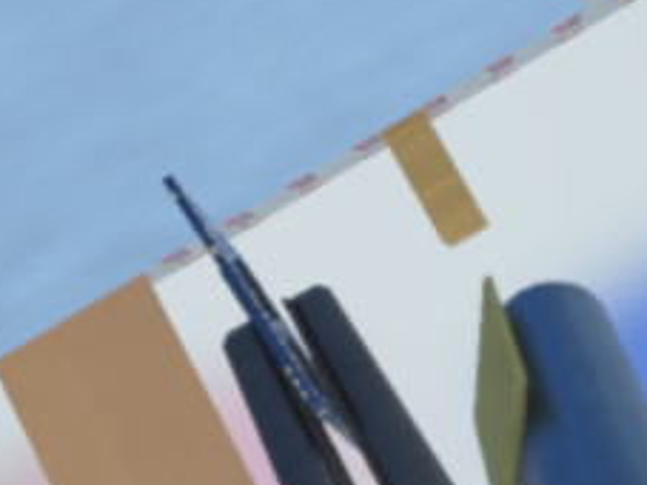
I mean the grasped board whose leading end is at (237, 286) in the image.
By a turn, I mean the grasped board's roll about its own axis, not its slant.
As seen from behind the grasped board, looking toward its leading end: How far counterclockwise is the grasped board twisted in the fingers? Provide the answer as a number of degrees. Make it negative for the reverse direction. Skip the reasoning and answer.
-6

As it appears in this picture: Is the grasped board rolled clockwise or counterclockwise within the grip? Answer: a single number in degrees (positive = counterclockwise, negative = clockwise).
6

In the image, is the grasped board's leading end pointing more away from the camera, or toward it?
toward

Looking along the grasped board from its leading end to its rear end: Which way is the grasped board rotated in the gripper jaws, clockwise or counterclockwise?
counterclockwise
